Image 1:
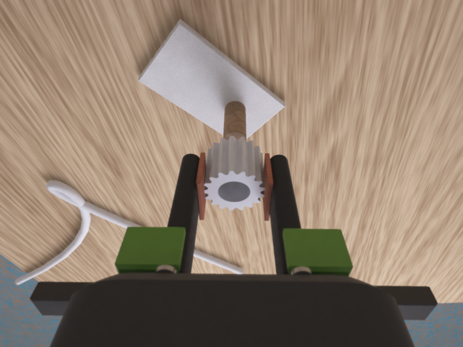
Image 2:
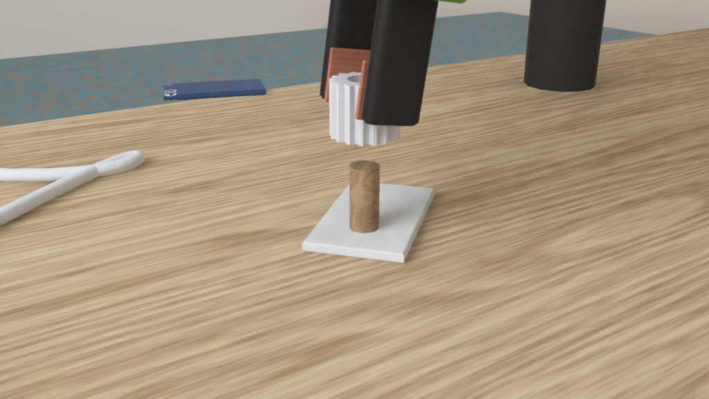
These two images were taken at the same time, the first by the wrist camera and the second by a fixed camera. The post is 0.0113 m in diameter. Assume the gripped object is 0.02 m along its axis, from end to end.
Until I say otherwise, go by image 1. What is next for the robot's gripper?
It's lined up and straight, so guide it straight on.
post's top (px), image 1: (234, 141)
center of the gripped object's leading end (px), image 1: (234, 157)
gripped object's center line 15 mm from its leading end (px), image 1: (234, 182)
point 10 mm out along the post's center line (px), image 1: (234, 155)
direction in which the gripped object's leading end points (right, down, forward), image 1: [0.01, -0.74, 0.68]
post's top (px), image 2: (364, 165)
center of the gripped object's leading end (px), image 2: (365, 135)
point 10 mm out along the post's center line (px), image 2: (364, 139)
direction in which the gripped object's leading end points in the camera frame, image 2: [0.00, 0.93, 0.37]
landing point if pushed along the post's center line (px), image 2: (365, 165)
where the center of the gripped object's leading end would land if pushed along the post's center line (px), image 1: (234, 140)
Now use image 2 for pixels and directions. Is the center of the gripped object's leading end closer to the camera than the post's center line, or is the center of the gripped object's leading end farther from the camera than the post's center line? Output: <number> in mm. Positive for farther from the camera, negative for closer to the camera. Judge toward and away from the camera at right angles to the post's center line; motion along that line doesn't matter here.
+0.2
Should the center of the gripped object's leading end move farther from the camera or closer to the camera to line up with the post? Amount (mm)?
0.2 mm closer
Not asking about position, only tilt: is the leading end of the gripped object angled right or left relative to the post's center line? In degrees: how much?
0 degrees
